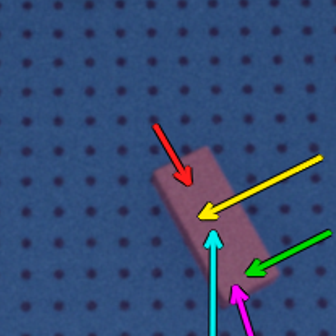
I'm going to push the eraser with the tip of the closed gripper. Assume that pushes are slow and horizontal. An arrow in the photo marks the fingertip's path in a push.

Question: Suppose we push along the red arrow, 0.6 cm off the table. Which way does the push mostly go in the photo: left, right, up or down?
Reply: down

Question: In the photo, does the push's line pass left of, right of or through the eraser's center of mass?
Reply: Through it

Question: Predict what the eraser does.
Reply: It slides along with almost no turn.
